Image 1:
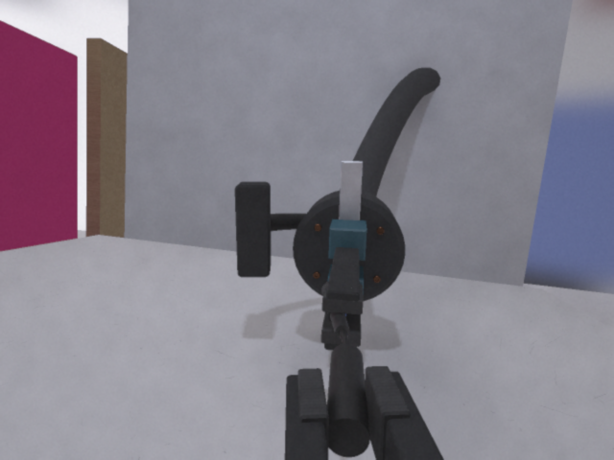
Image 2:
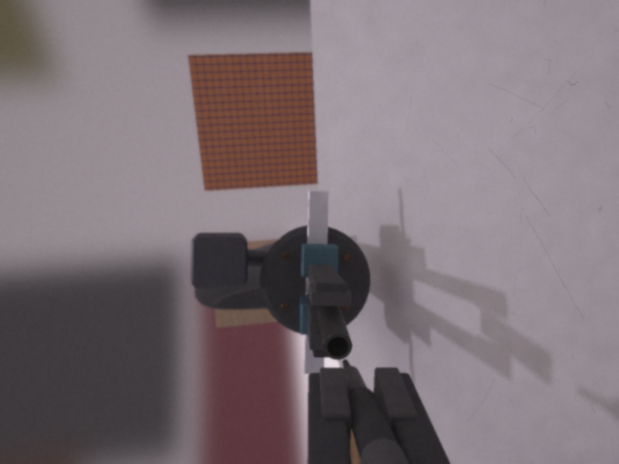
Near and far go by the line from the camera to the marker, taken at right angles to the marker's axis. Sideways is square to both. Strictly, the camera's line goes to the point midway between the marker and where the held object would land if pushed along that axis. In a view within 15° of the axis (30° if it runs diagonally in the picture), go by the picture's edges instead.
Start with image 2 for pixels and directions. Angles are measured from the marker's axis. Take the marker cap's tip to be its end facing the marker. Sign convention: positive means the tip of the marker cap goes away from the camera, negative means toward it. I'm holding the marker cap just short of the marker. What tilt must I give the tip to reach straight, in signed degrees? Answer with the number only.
-8.4
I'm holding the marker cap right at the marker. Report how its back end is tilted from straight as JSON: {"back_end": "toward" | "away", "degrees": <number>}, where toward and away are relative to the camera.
{"back_end": "toward", "degrees": 8.4}
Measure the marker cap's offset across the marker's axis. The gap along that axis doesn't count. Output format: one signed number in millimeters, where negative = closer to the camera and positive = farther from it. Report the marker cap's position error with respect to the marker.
-1.9
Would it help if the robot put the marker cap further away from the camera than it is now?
Yes
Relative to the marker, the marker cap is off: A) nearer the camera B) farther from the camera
A
